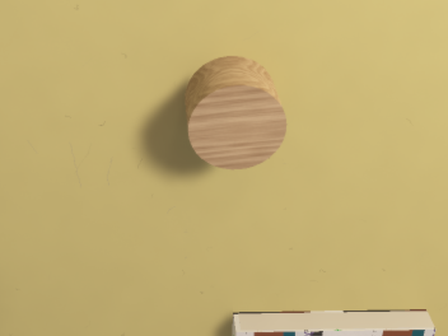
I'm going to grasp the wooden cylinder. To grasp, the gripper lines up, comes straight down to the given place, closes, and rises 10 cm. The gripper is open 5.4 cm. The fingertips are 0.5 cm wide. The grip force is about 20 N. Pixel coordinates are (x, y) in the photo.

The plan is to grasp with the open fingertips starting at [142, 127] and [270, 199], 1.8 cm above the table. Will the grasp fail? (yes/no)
yes
